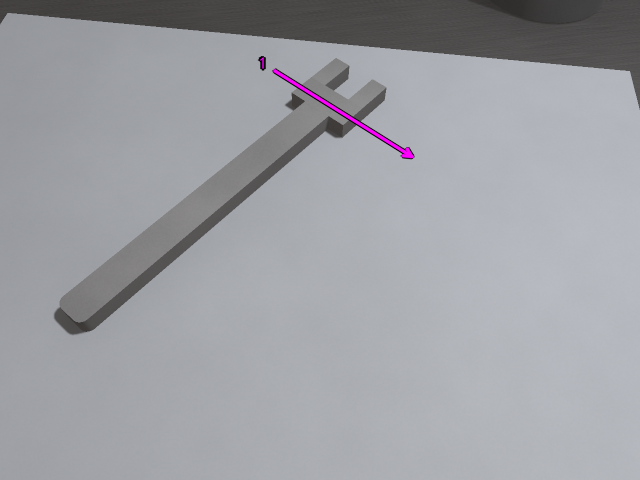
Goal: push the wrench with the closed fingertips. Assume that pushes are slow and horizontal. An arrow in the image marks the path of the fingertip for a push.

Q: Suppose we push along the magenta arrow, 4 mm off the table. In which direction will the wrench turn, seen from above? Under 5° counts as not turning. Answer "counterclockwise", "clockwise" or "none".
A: clockwise
